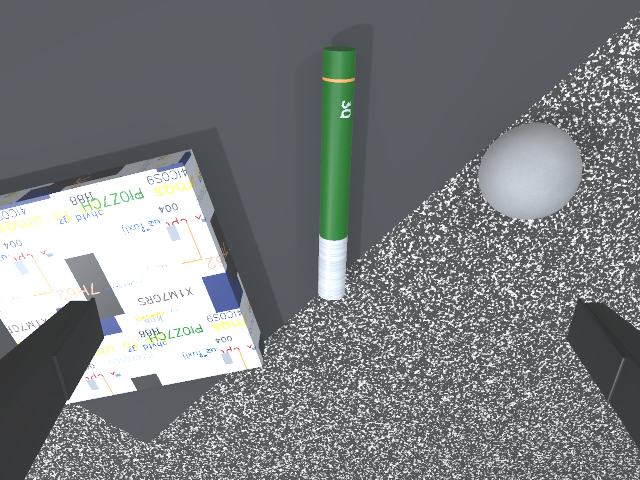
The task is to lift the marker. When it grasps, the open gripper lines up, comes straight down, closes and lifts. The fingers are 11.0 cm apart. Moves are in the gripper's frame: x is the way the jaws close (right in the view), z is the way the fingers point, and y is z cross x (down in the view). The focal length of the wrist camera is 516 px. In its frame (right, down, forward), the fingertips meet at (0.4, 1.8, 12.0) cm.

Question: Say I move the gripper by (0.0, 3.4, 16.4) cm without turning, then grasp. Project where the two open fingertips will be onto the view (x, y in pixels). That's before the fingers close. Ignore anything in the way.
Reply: (224, 185) and (426, 186)

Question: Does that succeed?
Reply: Yes

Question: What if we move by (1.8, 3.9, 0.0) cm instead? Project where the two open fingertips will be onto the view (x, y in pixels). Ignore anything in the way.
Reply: (196, 436) and (604, 436)
